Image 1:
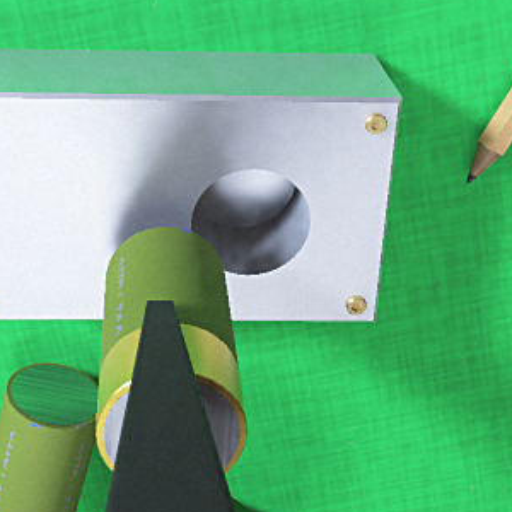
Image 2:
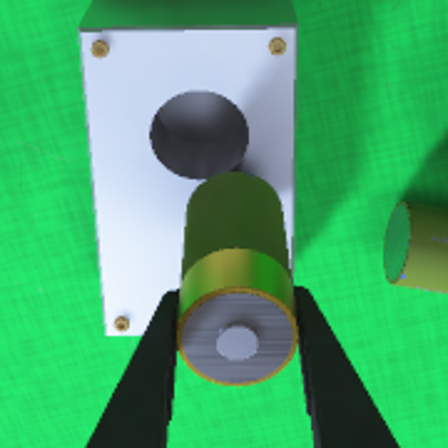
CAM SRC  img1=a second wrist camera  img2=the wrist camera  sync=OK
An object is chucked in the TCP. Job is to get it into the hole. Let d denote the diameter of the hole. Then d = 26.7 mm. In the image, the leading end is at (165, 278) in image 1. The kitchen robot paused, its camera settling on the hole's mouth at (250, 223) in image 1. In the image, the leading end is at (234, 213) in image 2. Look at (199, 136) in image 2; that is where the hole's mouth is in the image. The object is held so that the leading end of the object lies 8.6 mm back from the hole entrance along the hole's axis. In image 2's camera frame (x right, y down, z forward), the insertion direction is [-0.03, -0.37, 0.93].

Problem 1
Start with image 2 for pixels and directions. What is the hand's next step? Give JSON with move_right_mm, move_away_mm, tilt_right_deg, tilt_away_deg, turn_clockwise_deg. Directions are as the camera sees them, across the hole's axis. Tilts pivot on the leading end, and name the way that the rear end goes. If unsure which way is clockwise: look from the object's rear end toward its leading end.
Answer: {"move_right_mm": -9.7, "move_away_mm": -18.8, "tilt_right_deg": 0, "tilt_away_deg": 0, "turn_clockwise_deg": 0}
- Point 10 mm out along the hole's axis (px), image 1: (255, 246)
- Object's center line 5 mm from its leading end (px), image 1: (165, 291)
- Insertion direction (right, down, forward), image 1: [-0.03, -0.37, 0.93]
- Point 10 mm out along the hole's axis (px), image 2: (198, 153)
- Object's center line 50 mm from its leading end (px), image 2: (237, 339)
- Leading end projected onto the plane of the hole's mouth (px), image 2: (234, 197)
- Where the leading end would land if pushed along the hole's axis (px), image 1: (164, 258)
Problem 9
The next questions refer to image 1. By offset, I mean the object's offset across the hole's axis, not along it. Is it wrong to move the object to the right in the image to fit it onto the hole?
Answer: No
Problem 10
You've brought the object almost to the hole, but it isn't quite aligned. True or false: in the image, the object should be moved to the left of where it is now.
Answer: False
